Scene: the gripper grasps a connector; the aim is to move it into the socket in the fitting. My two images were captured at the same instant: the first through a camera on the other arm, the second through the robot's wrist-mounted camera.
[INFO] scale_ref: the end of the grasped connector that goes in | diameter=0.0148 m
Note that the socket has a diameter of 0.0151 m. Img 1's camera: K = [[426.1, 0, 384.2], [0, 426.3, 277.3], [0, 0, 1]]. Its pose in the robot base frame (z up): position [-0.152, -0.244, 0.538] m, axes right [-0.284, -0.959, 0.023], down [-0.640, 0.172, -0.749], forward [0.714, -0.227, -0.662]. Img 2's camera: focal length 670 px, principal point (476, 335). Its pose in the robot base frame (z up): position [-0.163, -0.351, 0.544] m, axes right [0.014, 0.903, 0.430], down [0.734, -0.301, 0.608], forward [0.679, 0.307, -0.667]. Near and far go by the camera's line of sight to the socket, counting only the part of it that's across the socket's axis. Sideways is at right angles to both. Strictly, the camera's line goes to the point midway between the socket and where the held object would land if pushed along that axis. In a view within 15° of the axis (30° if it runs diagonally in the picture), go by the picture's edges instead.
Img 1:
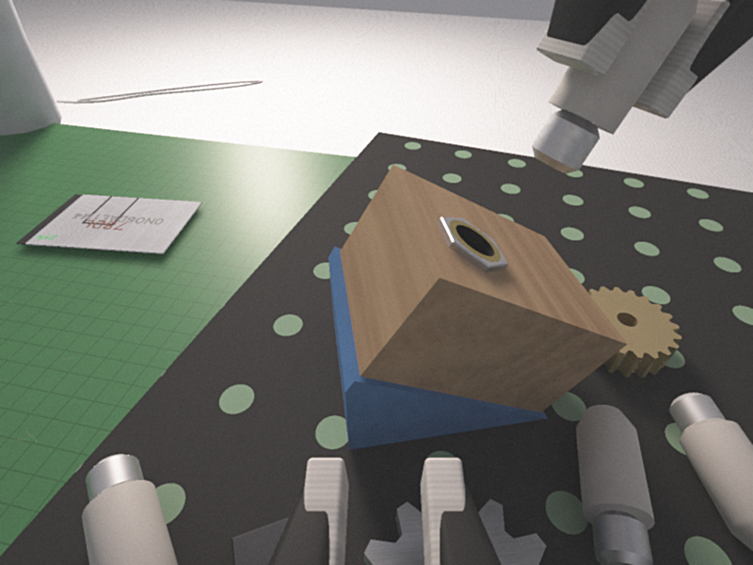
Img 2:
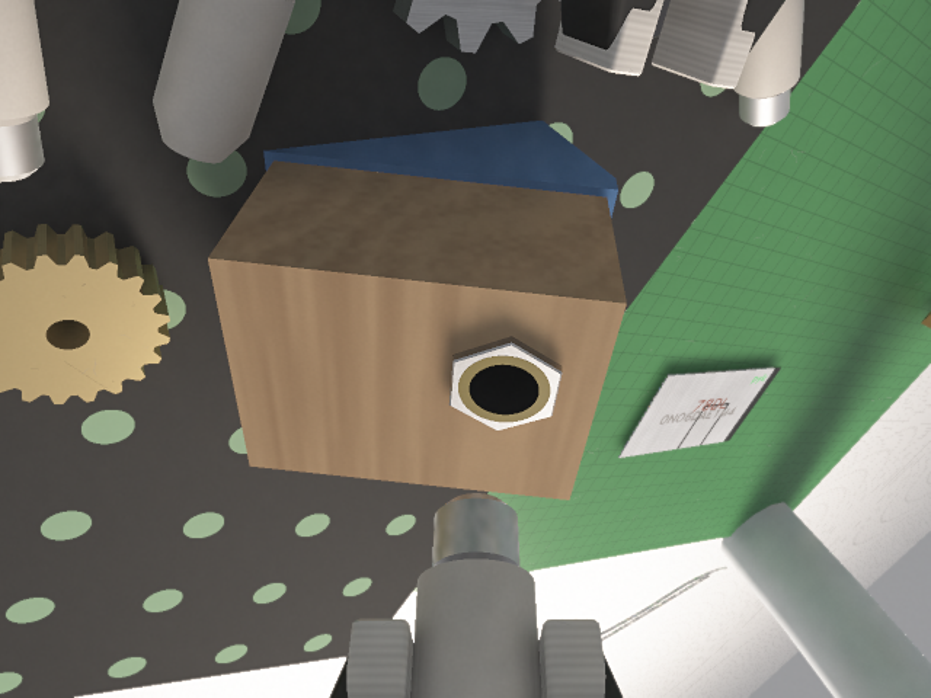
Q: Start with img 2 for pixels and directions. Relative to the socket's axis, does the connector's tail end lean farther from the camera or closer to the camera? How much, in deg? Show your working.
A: Tip at (476, 507)
20 mm back along its center line: (476, 621)
If it were straight, that would be at (468, 613)
The difference has a component of 8.3 px farther from the camera
At about 3.15 px/mm, that's 8.3 / 3.15 = 2.6 mm
Its tail end leans asin(2.6 / 20) = 7° that way, so its tip points closer to the camera
Answer: 7° farther
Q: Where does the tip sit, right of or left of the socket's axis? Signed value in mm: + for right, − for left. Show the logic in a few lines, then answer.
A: Tip at (476, 507), socket at (504, 390)
Gap along the axis ≈ 30.6 mm
Pushed straight in, it lands at (485, 389)
Its miss has a component of 19.0 px left
Scale that way ≈ 4.65 px/mm
Offset = 19.0 / 4.65 = 4.1 mm
Answer: -4.1
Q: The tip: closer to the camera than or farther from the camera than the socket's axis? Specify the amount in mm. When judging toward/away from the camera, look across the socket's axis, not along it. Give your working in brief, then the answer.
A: Img 2: tip at (476, 507), socket at (504, 390)
Img 1: tip at (550, 164), socket at (475, 240)
Let g be the gap along the axis, d the offset away from img 2's camera, and s the offset to the right in img 2
s ≈ -4.1 mm
In img 2 it looks 21.3 mm out along the axis: 0.7 g + 0.72 d + 0.01 s = 21.3
In img 1 it looks 29.8 mm out along the axis: 0.94 g + 0.24 d - 0.22 s = 29.8
Solving: g = 30.8 mm, d = -0.3 mm
Answer: 0.3 mm closer
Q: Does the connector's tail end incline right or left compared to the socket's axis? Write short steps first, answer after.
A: Tip at (476, 507)
20 mm back along its center line: (476, 621)
If it were straight, that would be at (468, 613)
The difference has a component of 8.3 px right
At about 6.31 px/mm, that's 8.3 / 6.31 = 1.3 mm
Its tail end leans asin(1.3 / 20) = 4° that way, so its tip points left
Answer: Right
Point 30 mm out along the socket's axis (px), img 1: (539, 161)
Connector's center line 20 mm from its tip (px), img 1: (594, 96)
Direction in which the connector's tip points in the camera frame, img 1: [-0.41, 0.80, 0.44]
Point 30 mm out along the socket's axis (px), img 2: (498, 506)
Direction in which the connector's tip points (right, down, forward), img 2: [0.00, -0.74, 0.68]
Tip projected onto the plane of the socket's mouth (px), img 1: (484, 243)
